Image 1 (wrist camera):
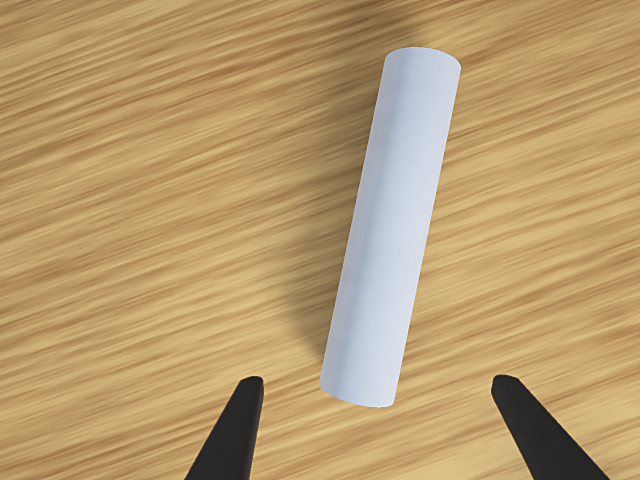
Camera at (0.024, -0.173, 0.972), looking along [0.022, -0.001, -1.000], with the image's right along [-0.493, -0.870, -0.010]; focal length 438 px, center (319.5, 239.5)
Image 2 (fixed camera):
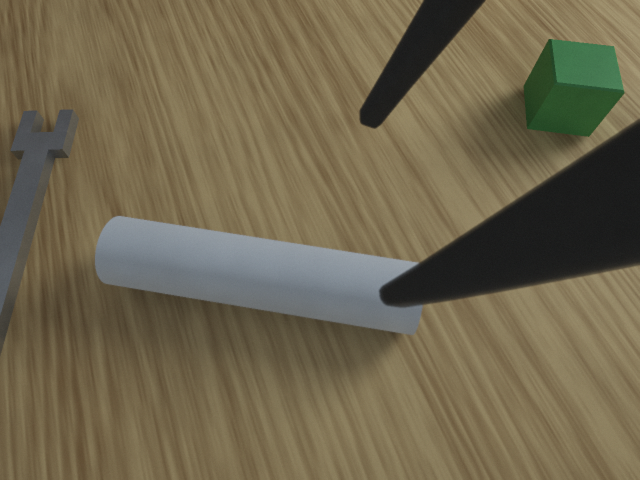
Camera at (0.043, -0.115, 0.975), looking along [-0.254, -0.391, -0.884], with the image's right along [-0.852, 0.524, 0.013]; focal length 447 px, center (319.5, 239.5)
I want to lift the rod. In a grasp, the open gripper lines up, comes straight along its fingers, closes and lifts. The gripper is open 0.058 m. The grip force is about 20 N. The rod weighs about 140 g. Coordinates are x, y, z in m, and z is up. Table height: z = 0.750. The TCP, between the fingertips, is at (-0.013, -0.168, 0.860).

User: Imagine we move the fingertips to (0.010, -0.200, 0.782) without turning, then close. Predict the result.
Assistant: It slips out of the fingers as they lift.
